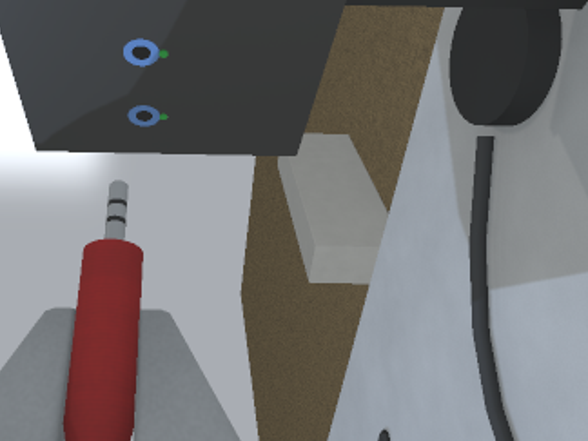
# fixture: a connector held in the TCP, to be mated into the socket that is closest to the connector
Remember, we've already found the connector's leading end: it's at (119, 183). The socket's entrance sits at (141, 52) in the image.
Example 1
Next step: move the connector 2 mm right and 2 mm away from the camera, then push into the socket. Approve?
Yes. It's already straight, so go ahead.

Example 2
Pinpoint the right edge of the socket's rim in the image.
(150, 53)

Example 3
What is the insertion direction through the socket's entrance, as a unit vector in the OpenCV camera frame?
[0.02, -0.82, 0.57]

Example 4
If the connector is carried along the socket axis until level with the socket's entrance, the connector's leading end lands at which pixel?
(130, 46)
